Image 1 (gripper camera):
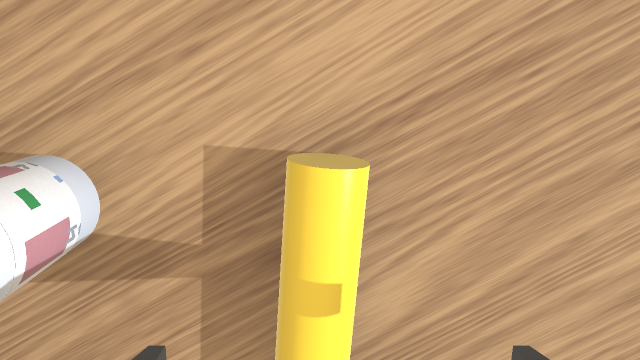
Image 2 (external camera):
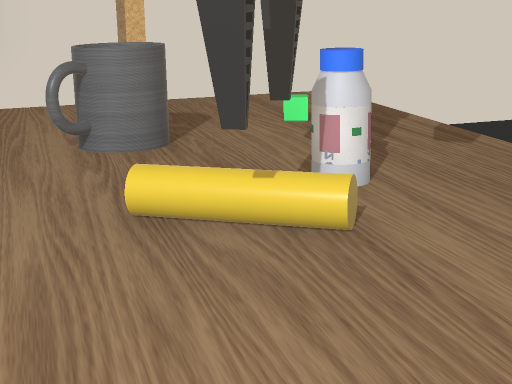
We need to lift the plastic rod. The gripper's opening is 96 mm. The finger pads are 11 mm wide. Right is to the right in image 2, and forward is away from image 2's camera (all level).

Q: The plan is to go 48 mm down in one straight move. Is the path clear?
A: Yes.
